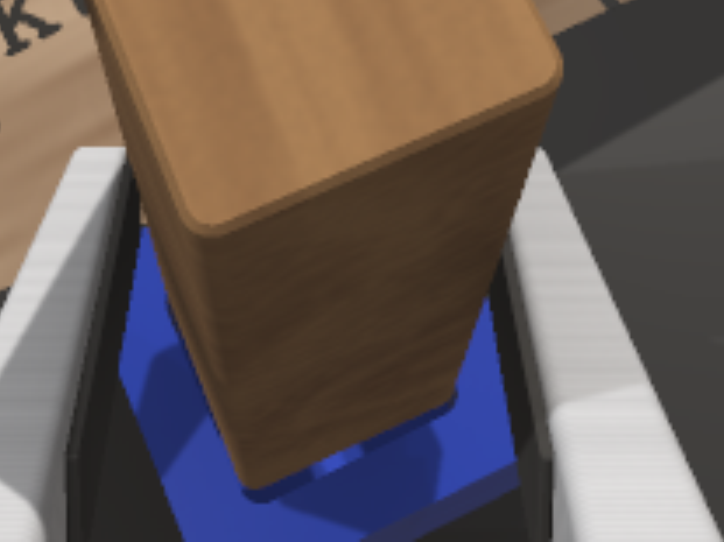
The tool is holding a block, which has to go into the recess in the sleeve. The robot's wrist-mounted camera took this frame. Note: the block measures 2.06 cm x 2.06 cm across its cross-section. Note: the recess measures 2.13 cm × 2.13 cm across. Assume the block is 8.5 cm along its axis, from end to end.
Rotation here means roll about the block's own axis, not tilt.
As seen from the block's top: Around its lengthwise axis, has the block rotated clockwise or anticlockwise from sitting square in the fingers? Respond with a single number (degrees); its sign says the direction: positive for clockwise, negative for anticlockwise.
-23
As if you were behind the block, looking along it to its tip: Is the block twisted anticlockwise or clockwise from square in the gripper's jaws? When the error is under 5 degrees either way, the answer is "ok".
Anticlockwise
